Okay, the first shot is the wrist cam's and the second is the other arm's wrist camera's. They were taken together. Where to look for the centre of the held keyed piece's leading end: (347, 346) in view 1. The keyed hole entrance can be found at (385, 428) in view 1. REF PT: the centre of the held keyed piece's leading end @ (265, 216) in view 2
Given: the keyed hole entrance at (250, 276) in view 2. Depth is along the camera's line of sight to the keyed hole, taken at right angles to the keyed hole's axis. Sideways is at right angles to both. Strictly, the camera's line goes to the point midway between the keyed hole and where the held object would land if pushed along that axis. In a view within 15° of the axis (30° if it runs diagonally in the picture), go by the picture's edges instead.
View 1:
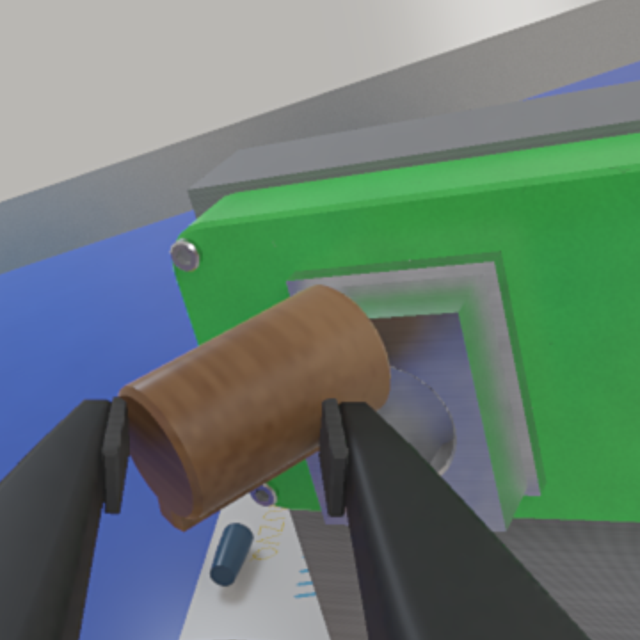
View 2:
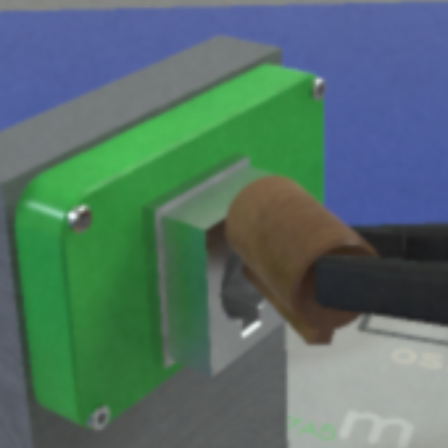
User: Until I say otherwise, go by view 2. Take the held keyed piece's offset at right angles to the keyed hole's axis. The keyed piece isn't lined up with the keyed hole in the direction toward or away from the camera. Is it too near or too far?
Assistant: Too near
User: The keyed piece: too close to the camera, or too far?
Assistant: Too close
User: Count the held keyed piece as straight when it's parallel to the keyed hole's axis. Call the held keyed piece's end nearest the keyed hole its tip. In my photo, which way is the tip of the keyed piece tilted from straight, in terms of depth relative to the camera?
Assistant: Away from the camera
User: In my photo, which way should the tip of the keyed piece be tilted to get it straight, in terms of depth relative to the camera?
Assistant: Toward the camera
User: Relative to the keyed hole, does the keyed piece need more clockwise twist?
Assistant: No.
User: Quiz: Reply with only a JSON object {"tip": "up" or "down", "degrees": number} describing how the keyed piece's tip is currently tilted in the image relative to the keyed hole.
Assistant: {"tip": "up", "degrees": 16}
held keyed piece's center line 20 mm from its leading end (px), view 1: (247, 403)
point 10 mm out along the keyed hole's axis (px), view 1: (363, 460)
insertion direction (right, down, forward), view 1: [0.47, -0.52, 0.71]
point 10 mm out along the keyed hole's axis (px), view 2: (283, 287)
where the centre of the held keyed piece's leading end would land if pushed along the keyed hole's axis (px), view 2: (248, 211)
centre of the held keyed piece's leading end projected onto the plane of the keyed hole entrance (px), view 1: (359, 331)
